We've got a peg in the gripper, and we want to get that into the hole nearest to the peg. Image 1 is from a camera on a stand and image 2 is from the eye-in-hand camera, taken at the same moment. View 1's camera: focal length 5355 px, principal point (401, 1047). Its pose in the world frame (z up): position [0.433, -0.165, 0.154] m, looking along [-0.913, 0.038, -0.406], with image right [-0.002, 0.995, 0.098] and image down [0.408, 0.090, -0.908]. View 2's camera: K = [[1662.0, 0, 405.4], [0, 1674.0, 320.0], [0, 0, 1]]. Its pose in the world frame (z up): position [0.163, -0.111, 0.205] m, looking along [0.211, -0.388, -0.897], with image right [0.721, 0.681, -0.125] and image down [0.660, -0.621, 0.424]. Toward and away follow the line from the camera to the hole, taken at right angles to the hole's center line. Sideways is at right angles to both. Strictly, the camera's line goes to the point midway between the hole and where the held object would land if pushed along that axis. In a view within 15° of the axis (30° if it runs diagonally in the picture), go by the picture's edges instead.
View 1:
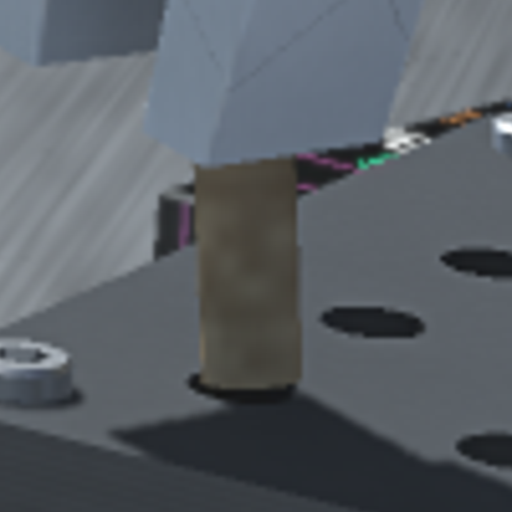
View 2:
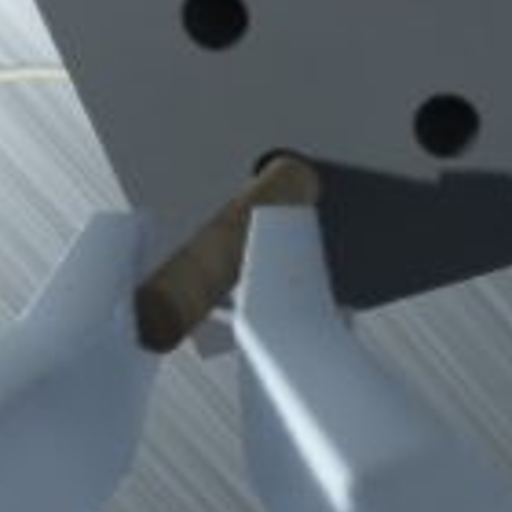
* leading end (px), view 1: (252, 379)
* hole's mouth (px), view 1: (243, 386)
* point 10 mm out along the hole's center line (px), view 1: (261, 190)
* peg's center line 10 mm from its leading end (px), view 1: (244, 177)
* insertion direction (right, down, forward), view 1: [-0.10, 0.91, 0.41]
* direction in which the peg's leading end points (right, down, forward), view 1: [0.03, 0.95, 0.30]
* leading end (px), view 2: (291, 184)
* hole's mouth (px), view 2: (284, 180)
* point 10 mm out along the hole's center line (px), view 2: (260, 224)
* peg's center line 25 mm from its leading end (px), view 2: (168, 306)
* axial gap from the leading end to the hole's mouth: 1 mm
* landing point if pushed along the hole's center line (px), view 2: (292, 182)
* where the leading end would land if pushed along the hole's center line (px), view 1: (251, 391)
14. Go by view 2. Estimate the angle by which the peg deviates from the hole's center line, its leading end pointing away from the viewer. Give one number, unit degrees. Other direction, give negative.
-5
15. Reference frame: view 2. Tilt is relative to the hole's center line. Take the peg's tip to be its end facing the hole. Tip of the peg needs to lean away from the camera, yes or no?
Yes
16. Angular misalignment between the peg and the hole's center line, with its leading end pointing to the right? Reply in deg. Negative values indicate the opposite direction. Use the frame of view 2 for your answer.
8
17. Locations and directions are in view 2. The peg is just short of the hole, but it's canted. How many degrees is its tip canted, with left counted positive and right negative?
-8°
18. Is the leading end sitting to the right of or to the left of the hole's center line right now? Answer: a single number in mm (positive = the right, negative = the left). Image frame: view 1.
0
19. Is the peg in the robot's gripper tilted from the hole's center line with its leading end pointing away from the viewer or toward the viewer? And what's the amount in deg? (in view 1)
toward, 7°
